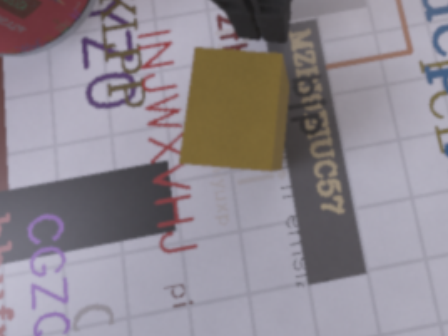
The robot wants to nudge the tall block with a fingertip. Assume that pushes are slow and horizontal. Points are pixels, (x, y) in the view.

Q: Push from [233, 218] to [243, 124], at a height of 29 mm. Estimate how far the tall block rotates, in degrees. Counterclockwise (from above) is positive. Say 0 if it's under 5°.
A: 0
